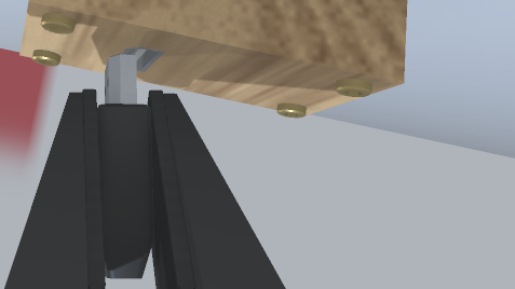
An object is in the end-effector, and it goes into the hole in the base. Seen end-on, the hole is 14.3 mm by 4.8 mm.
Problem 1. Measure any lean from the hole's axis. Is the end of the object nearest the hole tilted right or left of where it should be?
left
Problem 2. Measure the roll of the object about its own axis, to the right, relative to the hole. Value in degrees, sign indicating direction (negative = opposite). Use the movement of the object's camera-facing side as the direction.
-6
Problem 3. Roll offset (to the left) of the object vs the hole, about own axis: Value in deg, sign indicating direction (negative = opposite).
6
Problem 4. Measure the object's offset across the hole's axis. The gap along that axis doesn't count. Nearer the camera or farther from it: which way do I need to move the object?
Farther from it.
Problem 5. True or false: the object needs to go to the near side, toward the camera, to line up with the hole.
False
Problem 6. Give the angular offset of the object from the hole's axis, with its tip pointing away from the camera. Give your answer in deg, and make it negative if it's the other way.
-1
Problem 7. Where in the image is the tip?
(119, 63)
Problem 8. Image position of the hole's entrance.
(137, 58)
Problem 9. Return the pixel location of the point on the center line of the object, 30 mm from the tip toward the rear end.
(121, 239)
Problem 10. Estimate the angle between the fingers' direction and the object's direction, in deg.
36°
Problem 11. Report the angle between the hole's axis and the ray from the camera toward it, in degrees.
74°
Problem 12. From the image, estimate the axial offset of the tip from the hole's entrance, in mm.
3 mm
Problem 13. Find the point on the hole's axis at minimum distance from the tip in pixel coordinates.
(134, 75)
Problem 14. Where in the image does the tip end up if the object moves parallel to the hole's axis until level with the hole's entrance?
(122, 46)
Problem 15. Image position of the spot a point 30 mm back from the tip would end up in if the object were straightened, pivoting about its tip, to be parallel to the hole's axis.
(89, 236)
